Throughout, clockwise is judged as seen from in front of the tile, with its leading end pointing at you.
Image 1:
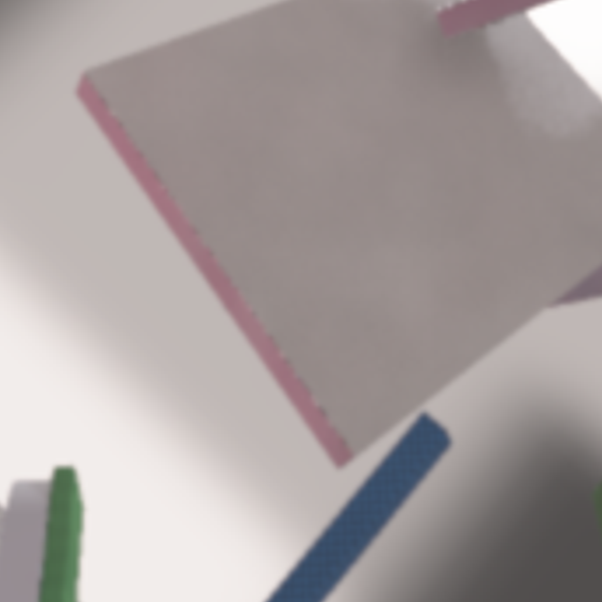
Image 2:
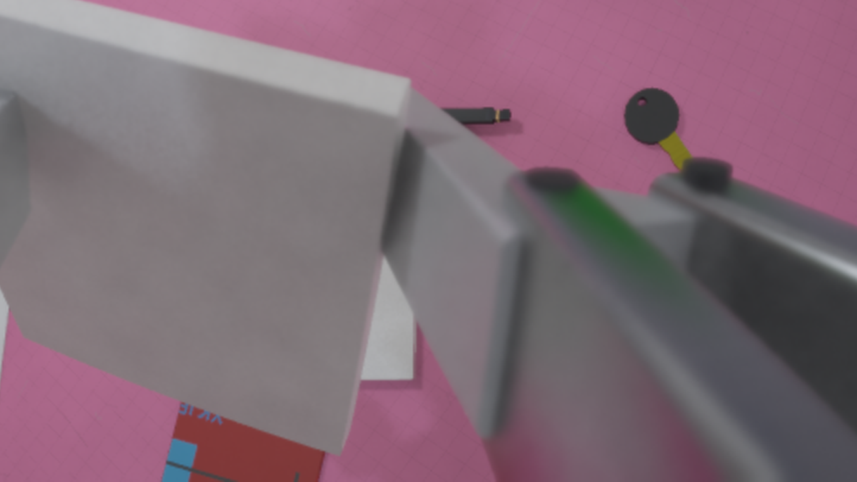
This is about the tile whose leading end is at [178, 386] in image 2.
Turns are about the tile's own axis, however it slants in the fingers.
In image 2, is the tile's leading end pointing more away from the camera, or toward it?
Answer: Away
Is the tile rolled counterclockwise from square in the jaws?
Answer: Yes
